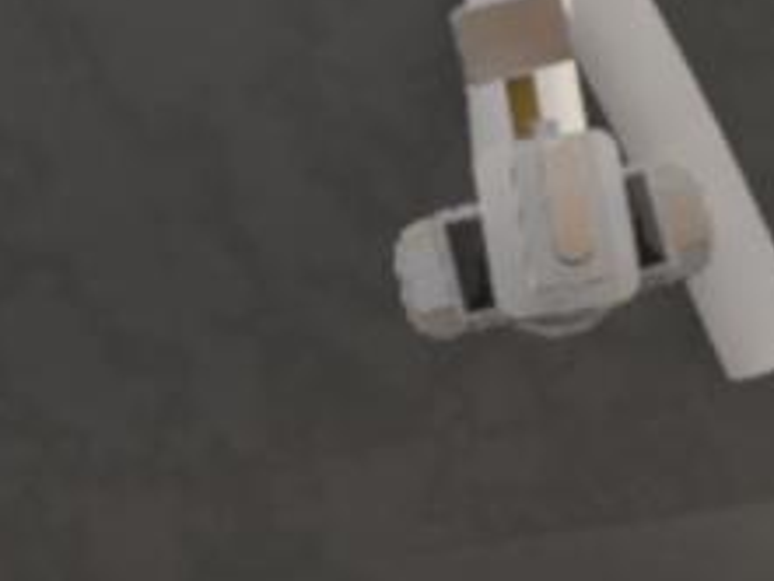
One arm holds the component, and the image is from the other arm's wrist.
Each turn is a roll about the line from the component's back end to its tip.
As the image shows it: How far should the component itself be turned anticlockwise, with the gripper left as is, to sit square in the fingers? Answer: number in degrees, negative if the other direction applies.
5
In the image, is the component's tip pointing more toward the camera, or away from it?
Toward
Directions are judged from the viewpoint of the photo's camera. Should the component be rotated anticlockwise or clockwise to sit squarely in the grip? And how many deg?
Anticlockwise, 5 degrees
